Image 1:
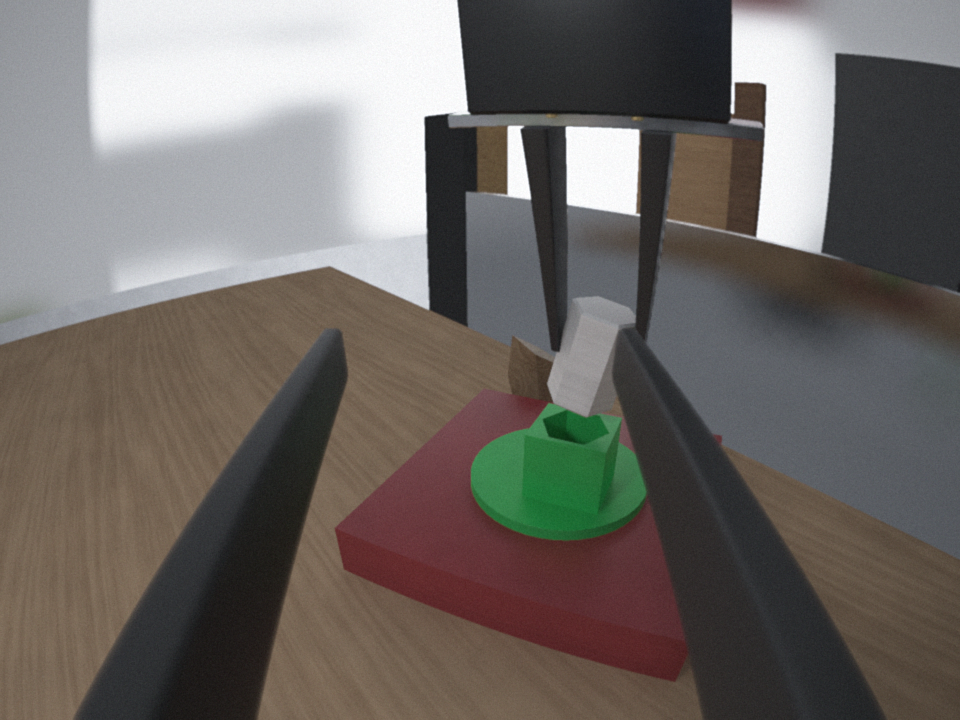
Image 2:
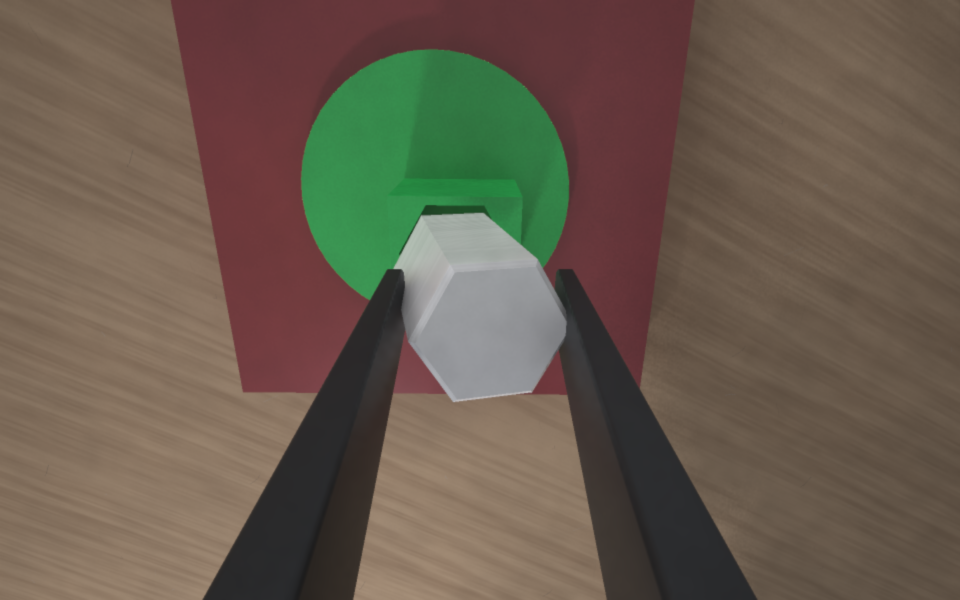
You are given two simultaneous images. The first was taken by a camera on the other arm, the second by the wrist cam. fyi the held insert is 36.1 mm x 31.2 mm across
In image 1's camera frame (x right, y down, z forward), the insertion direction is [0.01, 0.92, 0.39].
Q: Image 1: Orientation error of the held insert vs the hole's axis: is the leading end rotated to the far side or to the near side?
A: far side

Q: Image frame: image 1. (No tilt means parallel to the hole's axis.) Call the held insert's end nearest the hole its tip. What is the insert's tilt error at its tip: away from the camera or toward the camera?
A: The tip is off by 3° away from the camera.

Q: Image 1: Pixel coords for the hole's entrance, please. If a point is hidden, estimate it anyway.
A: (575, 426)

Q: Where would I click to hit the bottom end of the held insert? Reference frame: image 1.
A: (578, 398)

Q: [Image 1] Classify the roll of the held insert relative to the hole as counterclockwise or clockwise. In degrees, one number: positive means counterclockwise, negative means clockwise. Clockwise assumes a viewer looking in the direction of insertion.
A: 1

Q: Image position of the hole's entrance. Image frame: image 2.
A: (455, 254)

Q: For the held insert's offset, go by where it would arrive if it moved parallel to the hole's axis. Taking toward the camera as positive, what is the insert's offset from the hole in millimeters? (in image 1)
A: -1 mm

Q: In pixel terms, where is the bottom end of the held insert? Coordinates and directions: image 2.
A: (452, 265)

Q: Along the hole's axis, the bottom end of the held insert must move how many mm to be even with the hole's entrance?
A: 16 mm

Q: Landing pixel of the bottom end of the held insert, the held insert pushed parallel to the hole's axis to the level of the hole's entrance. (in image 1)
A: (576, 425)

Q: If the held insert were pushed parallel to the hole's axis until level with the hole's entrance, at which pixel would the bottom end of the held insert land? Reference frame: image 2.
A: (455, 250)

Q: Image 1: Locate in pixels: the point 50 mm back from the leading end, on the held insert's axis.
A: (607, 311)

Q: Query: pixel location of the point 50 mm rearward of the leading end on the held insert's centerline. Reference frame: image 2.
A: (494, 333)

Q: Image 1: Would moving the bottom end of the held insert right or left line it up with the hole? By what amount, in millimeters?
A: 0 mm

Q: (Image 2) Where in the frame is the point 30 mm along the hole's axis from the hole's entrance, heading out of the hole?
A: (450, 284)
